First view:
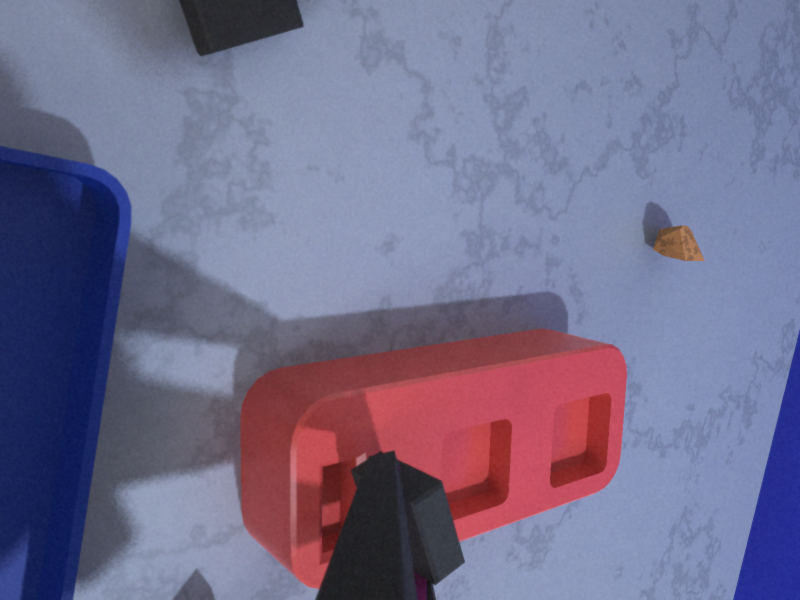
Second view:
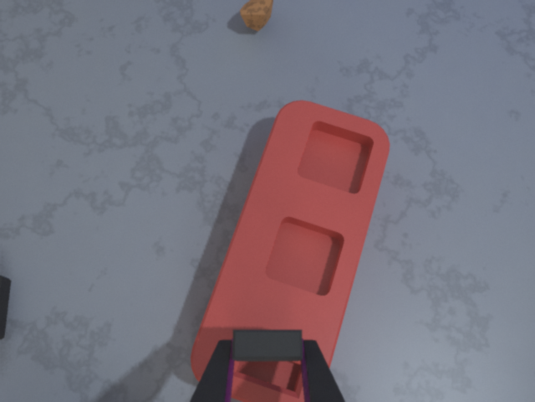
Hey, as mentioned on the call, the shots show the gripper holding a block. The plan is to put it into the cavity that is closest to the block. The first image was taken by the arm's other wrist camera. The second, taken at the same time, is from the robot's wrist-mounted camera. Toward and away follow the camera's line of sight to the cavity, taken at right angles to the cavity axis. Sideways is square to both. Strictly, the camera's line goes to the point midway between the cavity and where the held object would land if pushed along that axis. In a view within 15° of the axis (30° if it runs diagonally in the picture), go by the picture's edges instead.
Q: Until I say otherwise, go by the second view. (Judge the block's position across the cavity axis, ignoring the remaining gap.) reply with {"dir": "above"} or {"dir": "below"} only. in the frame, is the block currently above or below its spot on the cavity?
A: {"dir": "above"}
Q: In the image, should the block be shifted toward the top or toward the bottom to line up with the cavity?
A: Toward the bottom
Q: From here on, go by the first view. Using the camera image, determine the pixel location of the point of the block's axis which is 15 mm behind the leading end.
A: x=410, y=517
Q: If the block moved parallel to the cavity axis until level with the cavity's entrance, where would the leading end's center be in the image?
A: x=364, y=489
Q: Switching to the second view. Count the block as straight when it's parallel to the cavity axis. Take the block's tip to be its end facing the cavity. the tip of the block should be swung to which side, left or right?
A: left
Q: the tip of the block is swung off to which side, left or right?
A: right
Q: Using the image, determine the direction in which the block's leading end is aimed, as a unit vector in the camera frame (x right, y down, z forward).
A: [0.00, 0.32, 0.95]
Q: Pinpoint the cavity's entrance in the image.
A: x=270, y=368
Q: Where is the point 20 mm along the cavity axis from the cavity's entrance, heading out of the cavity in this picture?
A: x=272, y=368
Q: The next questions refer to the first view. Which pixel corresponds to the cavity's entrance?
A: x=342, y=508
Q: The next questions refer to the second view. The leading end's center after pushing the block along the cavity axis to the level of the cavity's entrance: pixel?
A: x=266, y=348
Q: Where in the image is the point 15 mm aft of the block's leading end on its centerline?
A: x=267, y=345
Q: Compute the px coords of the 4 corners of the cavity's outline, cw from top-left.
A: x=245, y=344, x=303, y=365, x=295, y=392, x=236, y=371
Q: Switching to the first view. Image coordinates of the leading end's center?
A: x=375, y=497
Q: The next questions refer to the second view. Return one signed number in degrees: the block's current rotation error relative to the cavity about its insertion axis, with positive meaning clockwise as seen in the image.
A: -18
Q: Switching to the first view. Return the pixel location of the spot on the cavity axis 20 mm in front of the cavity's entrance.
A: x=388, y=539
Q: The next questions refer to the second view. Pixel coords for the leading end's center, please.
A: x=267, y=348
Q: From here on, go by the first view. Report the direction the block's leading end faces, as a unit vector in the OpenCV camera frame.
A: [-0.58, -0.11, 0.80]
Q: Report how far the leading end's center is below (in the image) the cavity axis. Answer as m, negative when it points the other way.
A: -0.0068
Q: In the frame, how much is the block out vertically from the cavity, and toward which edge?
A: 6.8 mm, toward the top edge
